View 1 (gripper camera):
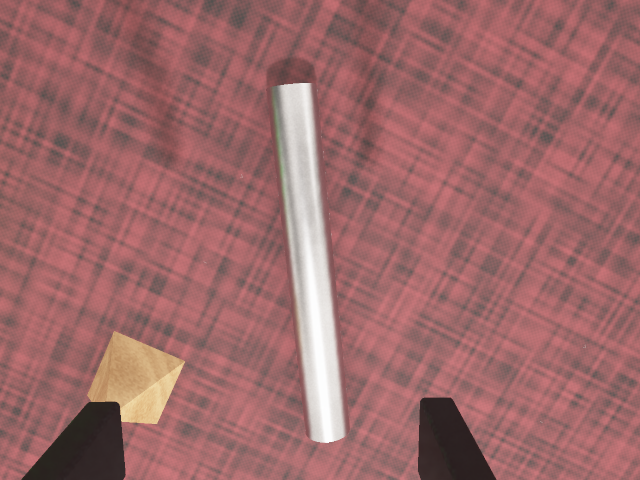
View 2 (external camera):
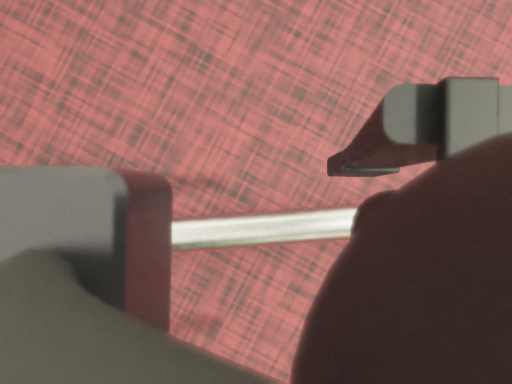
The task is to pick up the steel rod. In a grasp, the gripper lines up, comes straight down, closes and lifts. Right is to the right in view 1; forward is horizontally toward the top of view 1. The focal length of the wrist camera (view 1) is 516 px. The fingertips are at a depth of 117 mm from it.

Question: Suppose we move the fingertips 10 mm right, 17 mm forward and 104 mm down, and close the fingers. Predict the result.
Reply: It's held firmly, and lifts cleanly.
